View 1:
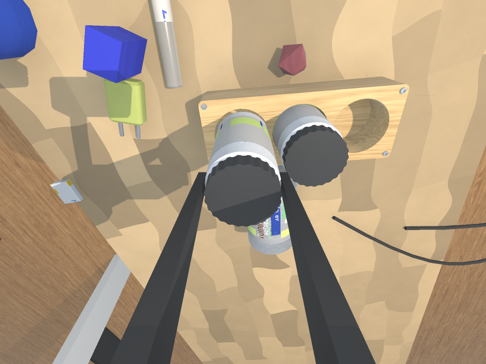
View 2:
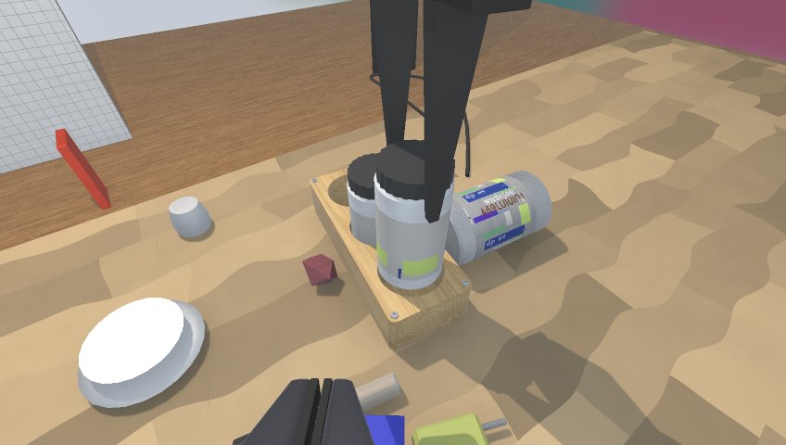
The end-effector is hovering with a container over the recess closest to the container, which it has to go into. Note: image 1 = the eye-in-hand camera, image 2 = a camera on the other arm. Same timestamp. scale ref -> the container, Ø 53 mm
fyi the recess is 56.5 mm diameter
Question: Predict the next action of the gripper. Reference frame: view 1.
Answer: It's lined up and straight, so push it straight in.
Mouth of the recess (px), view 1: (241, 136)
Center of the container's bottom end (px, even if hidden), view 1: (242, 137)
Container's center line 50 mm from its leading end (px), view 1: (242, 160)
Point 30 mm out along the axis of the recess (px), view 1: (241, 148)
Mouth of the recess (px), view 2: (410, 268)
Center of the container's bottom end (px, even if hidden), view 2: (409, 264)
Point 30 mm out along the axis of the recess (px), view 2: (412, 243)
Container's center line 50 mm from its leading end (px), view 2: (412, 220)
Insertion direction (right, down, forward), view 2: [0.00, 0.72, 0.69]
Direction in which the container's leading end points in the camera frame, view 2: [0.00, 0.72, 0.69]
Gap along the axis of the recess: 4 mm
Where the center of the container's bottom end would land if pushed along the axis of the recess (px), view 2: (409, 267)
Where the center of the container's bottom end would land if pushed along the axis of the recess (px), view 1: (242, 135)
